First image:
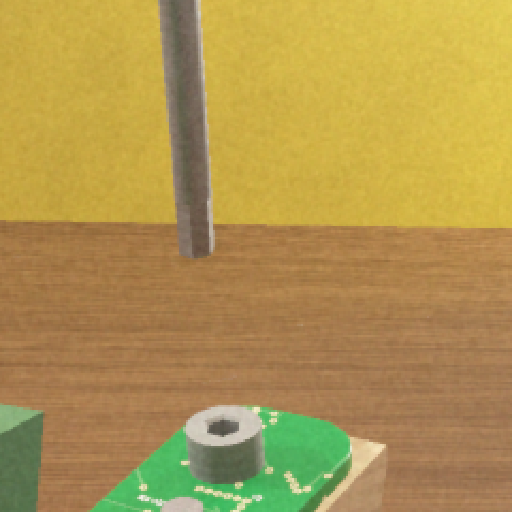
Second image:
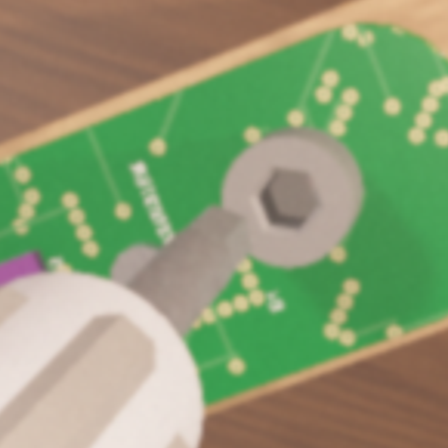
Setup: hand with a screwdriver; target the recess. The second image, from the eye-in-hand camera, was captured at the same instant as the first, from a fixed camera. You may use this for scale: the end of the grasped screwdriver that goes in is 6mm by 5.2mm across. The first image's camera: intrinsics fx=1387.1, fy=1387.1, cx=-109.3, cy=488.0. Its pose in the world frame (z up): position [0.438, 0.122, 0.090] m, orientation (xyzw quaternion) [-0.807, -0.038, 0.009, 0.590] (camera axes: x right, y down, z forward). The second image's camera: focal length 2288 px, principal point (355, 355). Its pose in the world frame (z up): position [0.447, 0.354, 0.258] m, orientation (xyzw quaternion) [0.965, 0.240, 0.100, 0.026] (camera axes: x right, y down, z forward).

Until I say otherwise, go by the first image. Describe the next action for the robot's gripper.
Tilt the screwdriver's back end 2 deg to the far side, pivoting on its tip. Turn it 12 deg counterclockwise, as seen from its back end. Shift the screwdriver 1.5 mm right and 1.8 mm to the near side. Then slide it straight in.
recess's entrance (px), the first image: (222, 425)
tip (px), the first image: (197, 252)
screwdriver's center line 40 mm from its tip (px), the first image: (179, 12)
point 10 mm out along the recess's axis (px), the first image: (218, 376)
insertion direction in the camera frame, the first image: [0.21, 0.83, 0.52]
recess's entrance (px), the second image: (286, 202)
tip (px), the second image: (220, 237)
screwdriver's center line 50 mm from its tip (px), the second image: (71, 401)
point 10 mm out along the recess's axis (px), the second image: (269, 218)
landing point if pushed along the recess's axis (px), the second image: (284, 179)
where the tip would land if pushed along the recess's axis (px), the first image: (213, 421)
